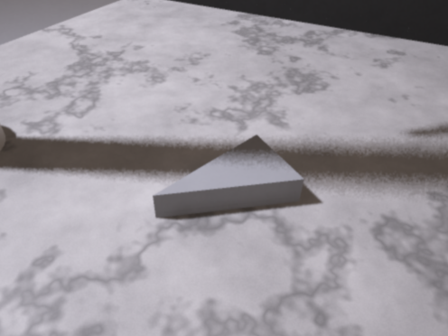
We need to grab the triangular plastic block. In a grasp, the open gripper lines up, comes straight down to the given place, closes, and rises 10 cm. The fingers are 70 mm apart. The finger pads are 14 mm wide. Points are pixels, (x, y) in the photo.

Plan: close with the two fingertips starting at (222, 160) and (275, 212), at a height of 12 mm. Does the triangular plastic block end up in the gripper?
Yes
